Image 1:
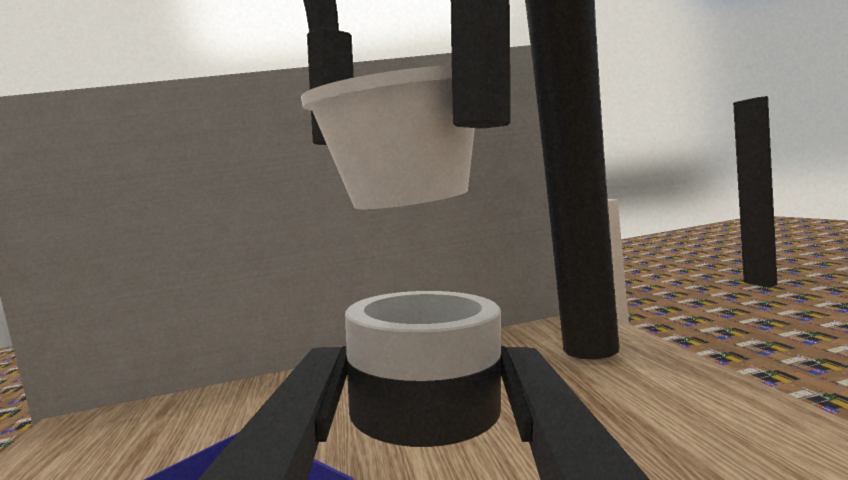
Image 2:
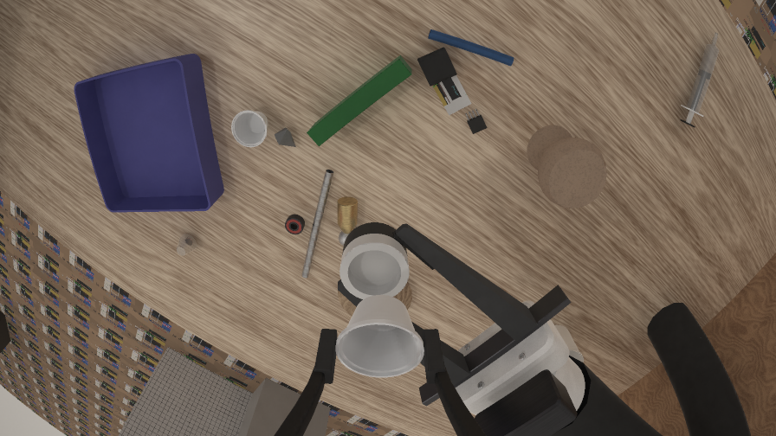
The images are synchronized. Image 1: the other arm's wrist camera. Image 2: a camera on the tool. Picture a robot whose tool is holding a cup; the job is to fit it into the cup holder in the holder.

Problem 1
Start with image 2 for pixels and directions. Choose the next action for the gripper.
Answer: Tilt the cup's rear end 2° right and 8° to the near side, pivoting on its leading end. Shift the cup 3.4 mm left and 6.1 mm to the near side. Then guide it straight in.
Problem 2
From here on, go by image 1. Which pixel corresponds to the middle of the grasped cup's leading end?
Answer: [411, 198]
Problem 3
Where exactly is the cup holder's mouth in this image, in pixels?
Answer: [422, 307]
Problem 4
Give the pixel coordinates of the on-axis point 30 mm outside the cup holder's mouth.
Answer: [420, 174]
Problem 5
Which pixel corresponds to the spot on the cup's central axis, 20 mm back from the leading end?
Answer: [396, 100]
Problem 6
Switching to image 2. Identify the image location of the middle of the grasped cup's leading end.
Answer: [381, 313]
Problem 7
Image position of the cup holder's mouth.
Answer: [374, 273]
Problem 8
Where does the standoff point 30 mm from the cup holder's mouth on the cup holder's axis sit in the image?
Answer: [373, 309]
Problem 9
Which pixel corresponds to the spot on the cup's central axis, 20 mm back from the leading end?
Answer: [379, 347]
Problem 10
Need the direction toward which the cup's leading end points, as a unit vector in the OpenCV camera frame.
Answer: [0.02, -0.53, 0.85]
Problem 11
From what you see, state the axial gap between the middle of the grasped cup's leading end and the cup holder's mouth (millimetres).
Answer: 24.9 mm
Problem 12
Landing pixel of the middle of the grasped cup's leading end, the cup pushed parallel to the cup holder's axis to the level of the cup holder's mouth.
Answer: [381, 283]
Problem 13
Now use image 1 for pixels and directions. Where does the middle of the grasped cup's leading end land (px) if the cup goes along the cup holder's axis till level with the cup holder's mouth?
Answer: [413, 315]
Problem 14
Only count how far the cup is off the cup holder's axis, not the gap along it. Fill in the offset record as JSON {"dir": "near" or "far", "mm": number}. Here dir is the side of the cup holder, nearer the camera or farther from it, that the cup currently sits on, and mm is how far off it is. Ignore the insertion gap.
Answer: {"dir": "near", "mm": 6.7}
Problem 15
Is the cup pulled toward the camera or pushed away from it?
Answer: pulled
